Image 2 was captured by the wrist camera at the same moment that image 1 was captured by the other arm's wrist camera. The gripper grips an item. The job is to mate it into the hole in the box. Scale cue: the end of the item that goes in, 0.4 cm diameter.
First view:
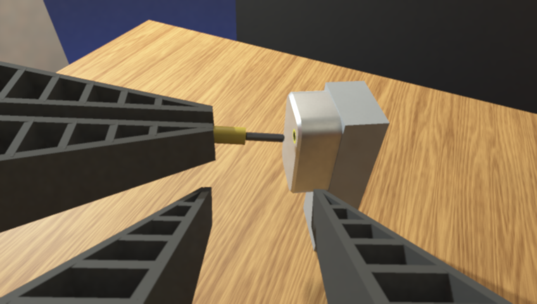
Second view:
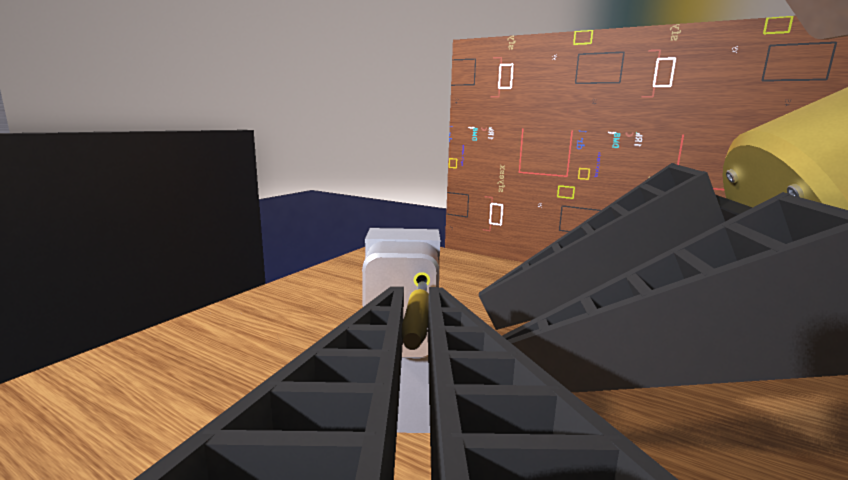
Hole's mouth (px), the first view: [294, 136]
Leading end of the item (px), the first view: [283, 138]
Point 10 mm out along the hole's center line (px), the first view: [273, 137]
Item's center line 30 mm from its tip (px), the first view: [218, 134]
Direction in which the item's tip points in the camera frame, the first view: [0.99, 0.05, 0.13]
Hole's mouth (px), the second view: [421, 280]
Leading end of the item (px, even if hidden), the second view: [422, 285]
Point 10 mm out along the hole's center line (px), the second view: [421, 288]
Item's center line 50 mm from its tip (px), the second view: [413, 333]
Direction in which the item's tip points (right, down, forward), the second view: [0.05, -0.18, 0.98]
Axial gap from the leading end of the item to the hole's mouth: 4.9 mm
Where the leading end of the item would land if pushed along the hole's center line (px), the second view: [422, 281]
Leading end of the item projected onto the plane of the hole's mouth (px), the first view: [294, 137]
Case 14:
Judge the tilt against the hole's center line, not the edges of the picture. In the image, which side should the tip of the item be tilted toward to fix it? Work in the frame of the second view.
Left
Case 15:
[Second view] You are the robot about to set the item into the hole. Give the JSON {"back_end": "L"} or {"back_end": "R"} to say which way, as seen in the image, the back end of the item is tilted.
{"back_end": "L"}
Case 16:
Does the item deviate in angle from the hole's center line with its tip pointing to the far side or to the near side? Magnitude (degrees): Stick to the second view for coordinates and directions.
Far side, 5°
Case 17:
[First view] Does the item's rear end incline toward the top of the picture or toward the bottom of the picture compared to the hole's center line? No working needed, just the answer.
Up
